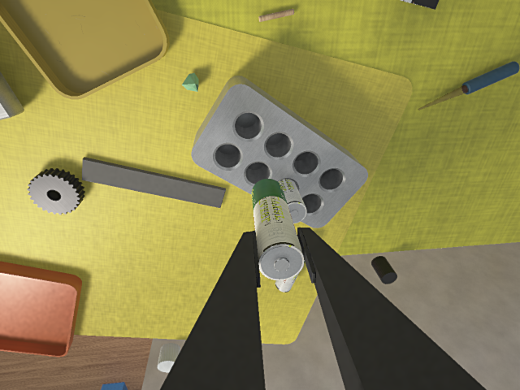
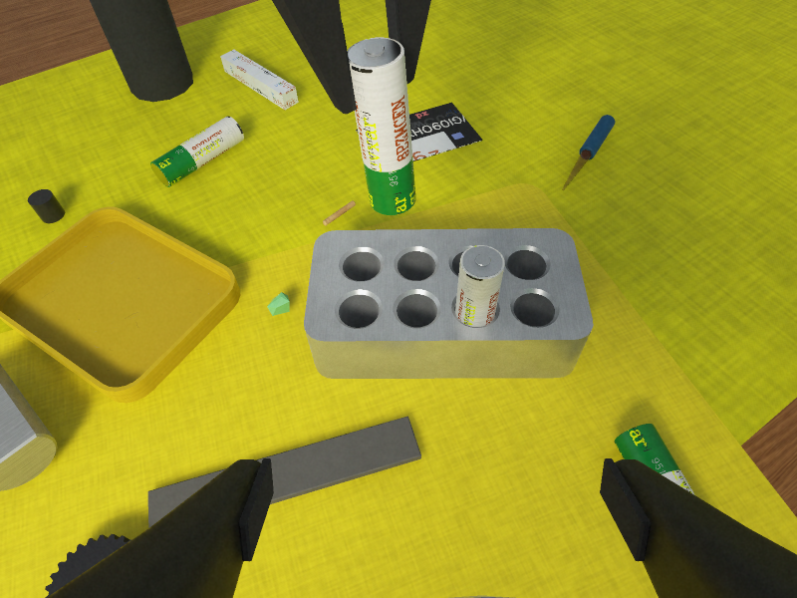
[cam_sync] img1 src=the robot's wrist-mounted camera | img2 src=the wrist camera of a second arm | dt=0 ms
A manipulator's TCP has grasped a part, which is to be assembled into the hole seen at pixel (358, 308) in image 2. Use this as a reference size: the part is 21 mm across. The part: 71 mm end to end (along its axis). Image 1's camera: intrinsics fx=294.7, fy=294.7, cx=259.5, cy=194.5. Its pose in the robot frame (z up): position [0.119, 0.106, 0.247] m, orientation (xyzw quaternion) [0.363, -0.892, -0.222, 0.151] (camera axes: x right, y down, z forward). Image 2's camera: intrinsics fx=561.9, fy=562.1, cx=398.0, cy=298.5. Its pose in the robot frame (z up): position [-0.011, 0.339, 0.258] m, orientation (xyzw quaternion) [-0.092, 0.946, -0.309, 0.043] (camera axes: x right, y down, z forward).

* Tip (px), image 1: (267, 192)
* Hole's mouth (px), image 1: (228, 157)
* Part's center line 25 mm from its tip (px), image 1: (271, 212)
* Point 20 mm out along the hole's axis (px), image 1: (228, 167)
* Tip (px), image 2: (392, 199)
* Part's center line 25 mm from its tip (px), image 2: (387, 154)
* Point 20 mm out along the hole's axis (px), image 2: (355, 285)
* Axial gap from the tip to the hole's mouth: 64.1 mm
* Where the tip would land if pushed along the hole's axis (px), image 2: (396, 286)
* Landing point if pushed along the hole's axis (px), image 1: (257, 155)

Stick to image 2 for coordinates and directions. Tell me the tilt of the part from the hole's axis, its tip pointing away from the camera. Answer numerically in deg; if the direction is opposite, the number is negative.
-1.5

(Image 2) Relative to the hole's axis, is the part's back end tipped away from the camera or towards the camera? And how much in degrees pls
1.5° away

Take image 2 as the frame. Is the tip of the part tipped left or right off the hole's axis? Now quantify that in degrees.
3.3° right

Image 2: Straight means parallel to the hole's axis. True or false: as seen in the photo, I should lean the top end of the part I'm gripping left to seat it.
False

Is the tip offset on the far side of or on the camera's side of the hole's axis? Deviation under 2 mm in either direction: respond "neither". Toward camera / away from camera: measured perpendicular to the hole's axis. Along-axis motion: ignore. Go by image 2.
Far side

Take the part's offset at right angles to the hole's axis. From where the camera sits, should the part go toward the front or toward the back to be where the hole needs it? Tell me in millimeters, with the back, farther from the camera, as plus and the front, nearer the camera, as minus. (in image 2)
-12.6 mm
